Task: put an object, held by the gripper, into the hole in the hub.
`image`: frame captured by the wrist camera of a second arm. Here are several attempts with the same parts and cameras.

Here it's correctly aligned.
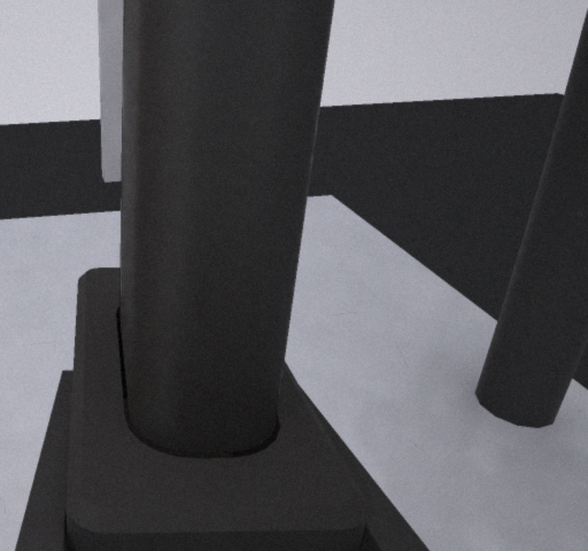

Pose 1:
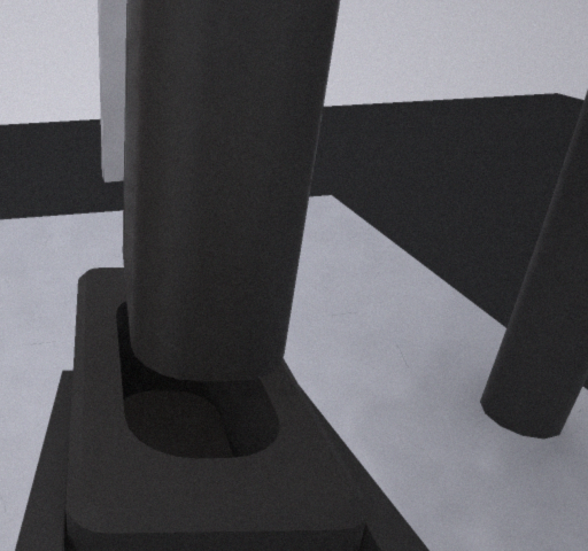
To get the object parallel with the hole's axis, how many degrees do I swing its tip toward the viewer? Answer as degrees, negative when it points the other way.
2
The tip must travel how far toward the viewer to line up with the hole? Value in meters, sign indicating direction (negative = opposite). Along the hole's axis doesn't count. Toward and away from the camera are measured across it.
0.0006
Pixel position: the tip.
[189, 292]
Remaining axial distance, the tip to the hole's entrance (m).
0.0104 m

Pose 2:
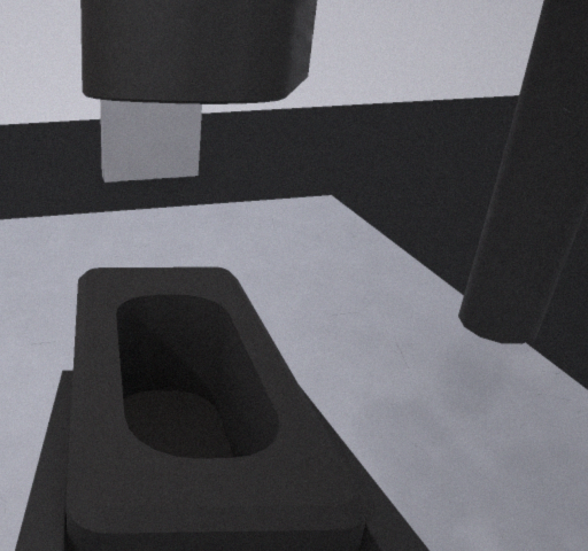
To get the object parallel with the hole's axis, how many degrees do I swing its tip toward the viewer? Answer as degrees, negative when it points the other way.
-1
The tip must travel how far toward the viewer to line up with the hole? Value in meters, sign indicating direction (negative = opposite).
-0.0077
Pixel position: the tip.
[213, 84]
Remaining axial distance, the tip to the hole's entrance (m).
0.0398 m

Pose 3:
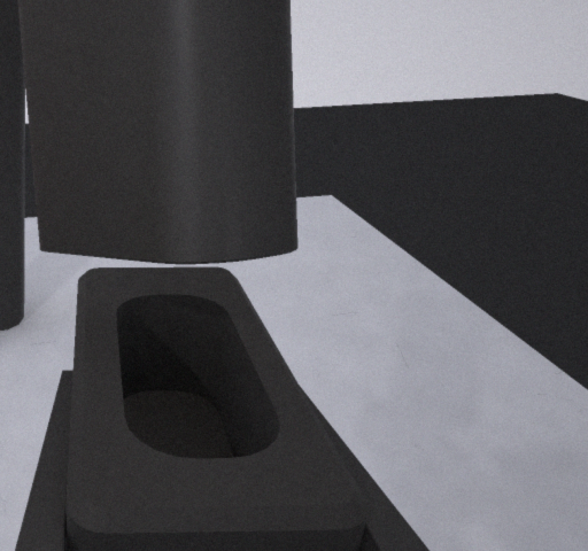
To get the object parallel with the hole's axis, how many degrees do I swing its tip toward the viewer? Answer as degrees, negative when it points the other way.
-15
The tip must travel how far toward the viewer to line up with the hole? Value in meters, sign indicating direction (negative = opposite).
-0.0009
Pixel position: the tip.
[149, 249]
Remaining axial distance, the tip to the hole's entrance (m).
0.0174 m

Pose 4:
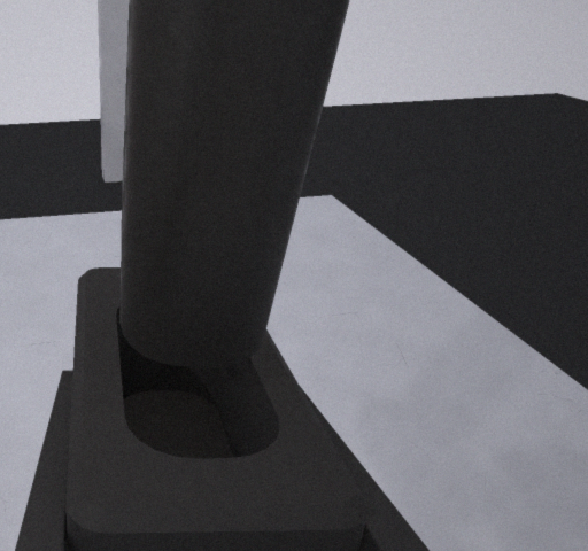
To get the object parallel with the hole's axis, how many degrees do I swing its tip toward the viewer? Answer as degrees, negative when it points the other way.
15
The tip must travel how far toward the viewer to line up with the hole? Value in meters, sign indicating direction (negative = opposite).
0.0045
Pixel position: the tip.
[182, 258]
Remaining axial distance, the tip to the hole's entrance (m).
0.0141 m

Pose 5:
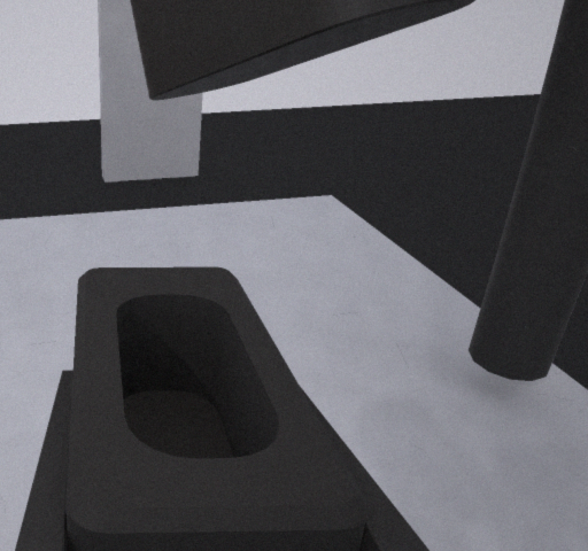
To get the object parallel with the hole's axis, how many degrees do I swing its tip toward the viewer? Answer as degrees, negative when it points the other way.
-9
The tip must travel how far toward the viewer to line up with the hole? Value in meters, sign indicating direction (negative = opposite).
0.0022
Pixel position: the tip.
[280, 61]
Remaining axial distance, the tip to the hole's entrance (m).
0.0419 m

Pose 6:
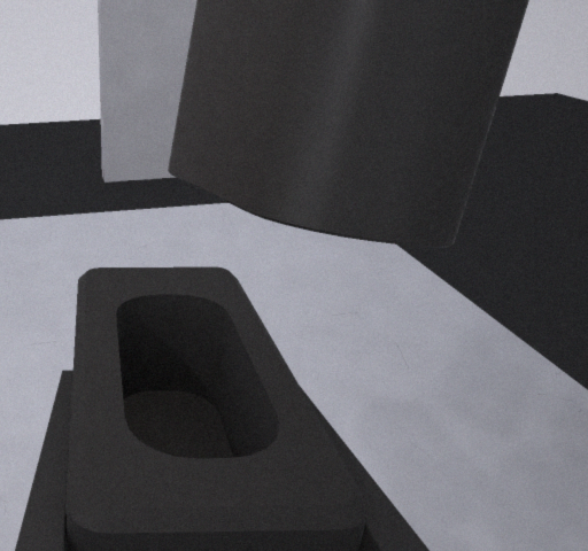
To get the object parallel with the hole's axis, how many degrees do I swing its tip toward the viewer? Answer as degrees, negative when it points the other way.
-9
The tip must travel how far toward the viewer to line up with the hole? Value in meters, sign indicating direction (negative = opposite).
-0.0097
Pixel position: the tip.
[277, 199]
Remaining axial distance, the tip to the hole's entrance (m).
0.0277 m

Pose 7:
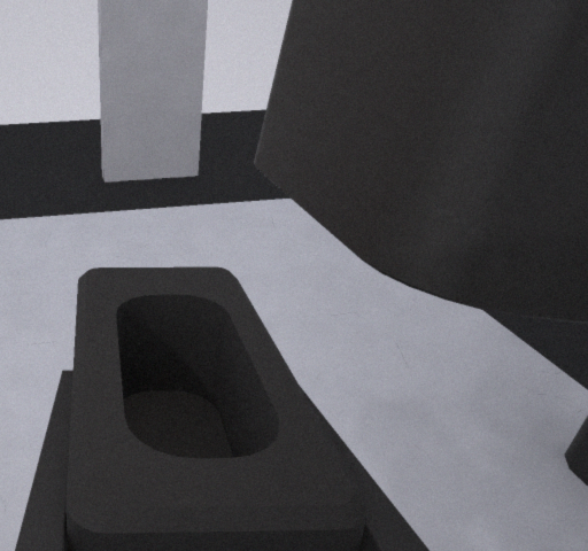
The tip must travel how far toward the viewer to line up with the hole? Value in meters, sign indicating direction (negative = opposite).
-0.0164
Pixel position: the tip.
[386, 215]
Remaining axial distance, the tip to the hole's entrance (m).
0.0289 m
